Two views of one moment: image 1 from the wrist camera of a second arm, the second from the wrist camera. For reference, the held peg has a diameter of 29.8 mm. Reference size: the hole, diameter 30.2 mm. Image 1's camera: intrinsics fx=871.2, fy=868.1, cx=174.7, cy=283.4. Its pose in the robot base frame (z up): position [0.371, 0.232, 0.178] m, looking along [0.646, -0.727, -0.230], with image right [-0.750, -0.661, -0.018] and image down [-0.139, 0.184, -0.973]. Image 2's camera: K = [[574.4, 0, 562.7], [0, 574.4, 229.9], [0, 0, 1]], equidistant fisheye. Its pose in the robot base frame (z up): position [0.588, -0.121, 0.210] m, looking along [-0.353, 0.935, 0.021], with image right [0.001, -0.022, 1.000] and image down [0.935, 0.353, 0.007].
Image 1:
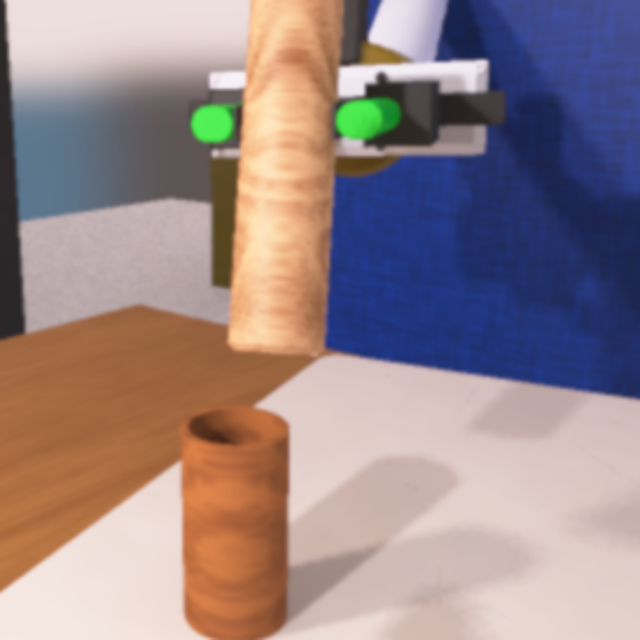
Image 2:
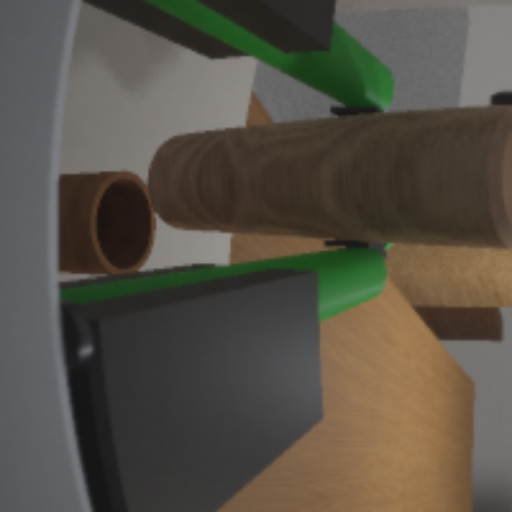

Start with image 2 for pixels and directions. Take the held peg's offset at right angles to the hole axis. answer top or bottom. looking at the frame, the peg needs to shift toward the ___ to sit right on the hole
bottom
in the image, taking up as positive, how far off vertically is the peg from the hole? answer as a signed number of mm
+13.1 mm
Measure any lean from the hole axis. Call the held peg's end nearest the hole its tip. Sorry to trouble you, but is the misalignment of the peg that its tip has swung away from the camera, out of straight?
Yes
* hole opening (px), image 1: (234, 426)
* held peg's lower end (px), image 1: (275, 352)
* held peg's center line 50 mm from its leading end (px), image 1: (285, 194)
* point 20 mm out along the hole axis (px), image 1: (234, 367)
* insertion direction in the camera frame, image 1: [0.02, 0.97, 0.23]
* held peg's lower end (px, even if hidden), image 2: (182, 182)
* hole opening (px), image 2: (125, 223)
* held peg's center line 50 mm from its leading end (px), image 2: (287, 179)
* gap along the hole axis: 26.0 mm
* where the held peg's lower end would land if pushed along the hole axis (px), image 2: (125, 184)
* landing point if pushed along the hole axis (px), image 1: (274, 430)
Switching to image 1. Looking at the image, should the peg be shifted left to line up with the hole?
Yes
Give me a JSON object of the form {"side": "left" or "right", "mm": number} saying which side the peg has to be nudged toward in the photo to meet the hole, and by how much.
{"side": "left", "mm": 12.7}
